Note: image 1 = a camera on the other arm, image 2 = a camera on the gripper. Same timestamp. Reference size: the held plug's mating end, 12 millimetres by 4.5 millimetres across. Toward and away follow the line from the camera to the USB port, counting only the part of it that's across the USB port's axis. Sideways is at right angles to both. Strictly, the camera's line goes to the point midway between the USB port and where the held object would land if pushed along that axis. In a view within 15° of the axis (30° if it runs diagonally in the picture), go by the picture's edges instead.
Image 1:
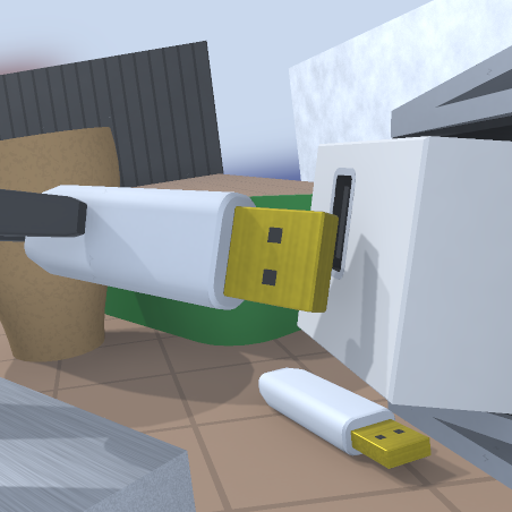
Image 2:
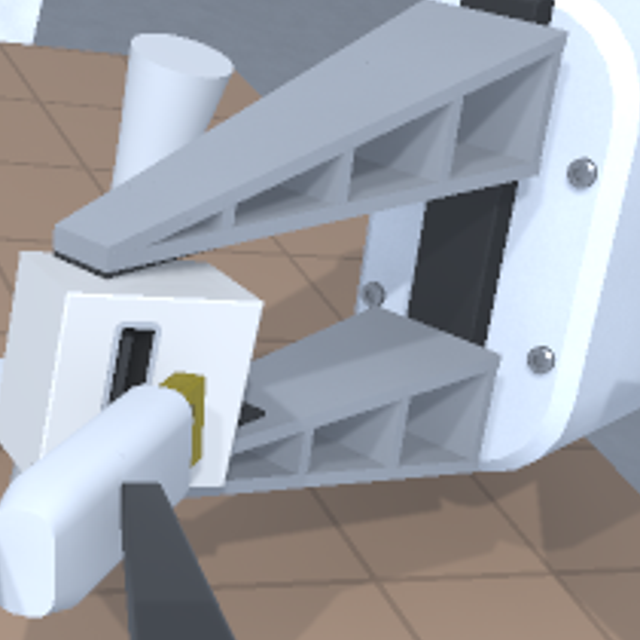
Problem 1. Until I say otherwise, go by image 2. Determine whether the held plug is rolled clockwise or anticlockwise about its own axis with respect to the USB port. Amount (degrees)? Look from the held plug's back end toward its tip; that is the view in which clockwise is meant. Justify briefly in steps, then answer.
Across its tip, its midline runs from [173, 412] to [204, 417]
Matched to the USB port, that would run from [173, 410] to [204, 420]
So it's rolled about 9° anticlockwise
Answer: anticlockwise, 9 deg
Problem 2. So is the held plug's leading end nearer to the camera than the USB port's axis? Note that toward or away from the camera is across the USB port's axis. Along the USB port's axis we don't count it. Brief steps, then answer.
Image 2: tip at [188, 415], USB port at [130, 372]
Image 1: tip at [325, 263], USB port at [338, 222]
Let g be the gap along the axis, d the offset away from image 2's camera, and s the offset downward in image 2
s ≈ -1.1 mm
In image 2 it looks 9.7 mm out along the axis: 0.52 g + 0.85 d = 9.7
In image 1 it looks 1.0 mm out along the axis: 0.93 g - 0.28 d + 0.25 s = 1.0
Solving: g = 4.1 mm, d = 8.9 mm
Answer: no
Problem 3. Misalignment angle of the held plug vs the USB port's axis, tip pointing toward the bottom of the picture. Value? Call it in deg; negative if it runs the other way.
-27
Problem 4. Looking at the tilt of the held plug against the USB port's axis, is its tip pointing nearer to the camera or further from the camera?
further
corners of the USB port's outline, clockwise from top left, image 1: [337, 174], [352, 175], [340, 272], [325, 266]
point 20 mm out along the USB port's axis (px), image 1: [186, 212]
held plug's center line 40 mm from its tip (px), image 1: [90, 233]
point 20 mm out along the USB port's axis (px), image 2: [191, 430]
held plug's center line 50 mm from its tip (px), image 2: [30, 555]
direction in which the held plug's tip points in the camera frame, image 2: [0.42, -0.35, 0.84]
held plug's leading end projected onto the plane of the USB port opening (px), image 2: [176, 403]
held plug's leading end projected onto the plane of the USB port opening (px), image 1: [360, 265]
